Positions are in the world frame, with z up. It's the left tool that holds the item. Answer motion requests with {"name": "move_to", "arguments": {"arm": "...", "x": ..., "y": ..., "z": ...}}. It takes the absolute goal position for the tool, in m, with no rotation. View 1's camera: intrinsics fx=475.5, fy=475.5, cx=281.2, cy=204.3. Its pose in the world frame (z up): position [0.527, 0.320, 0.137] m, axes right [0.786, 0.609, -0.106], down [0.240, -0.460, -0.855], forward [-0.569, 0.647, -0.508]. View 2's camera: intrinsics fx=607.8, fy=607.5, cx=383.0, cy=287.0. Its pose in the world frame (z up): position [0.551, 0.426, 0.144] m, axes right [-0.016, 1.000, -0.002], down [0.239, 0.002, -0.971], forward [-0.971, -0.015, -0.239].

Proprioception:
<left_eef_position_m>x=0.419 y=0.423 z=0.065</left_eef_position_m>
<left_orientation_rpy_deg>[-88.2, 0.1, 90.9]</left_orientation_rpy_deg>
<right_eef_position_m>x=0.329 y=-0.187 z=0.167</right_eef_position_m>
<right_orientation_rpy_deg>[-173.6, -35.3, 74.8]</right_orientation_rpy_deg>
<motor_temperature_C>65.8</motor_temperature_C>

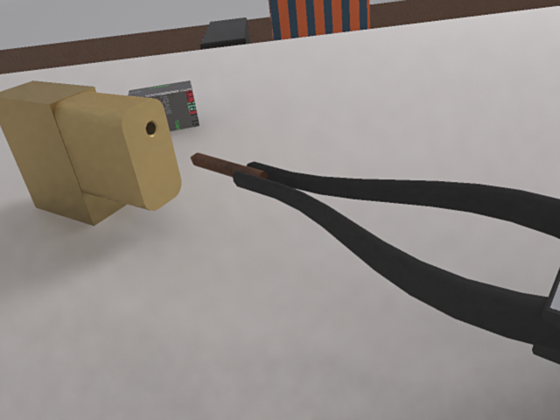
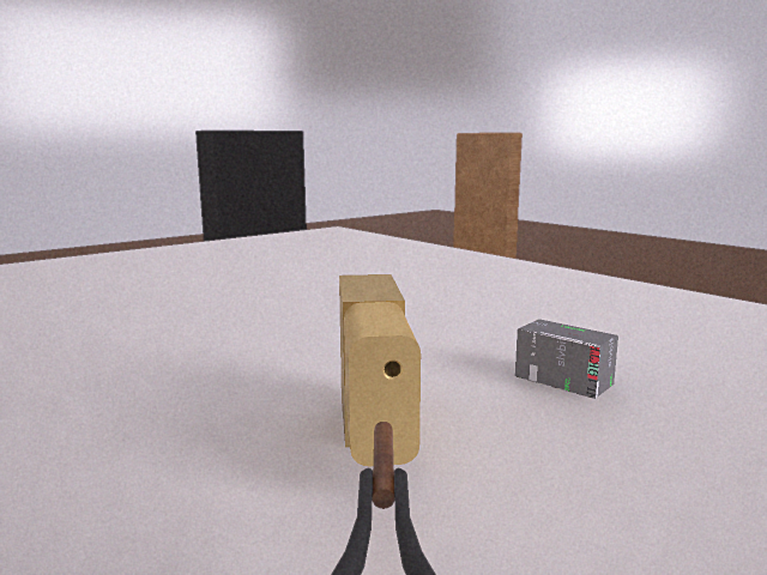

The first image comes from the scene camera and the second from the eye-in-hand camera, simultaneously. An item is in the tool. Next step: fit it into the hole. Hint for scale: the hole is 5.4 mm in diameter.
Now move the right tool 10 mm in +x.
{"name": "move_to", "arguments": {"arm": "right", "x": 0.339, "y": -0.187, "z": 0.167}}
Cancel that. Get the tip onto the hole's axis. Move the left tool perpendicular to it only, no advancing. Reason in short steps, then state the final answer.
Now at x=0.419 y=0.423 z=0.065
Move by x=-0.001 y=0.005 z=0.007
x: 0.419 - 0.001 = 0.418
y: 0.423 + 0.005 = 0.428
z: 0.065 + 0.007 = 0.072
So: {"name": "move_to", "arguments": {"arm": "left", "x": 0.418, "y": 0.428, "z": 0.072}}
